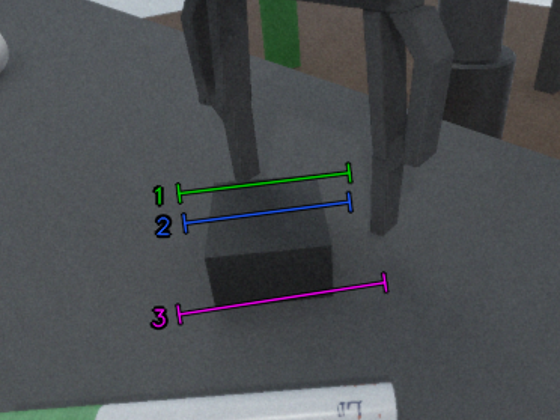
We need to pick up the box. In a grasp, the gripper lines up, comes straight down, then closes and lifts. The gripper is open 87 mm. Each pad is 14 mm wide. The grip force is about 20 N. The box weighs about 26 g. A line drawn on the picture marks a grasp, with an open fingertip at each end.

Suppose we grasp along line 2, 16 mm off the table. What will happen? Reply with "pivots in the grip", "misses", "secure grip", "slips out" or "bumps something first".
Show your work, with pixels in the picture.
Open fingertips: [184, 223] and [349, 201]
Way in: clear.
The fingers overlap it by 14 mm from their tips.
Width at the pads: 55 mm
Once gripped, the pads press on it head-on.
Weight: about 26 g
Center of mass: [270, 236], 20 mm horizontally from the middle of where it's gripped
The pads can hold that.
Answer: secure grip
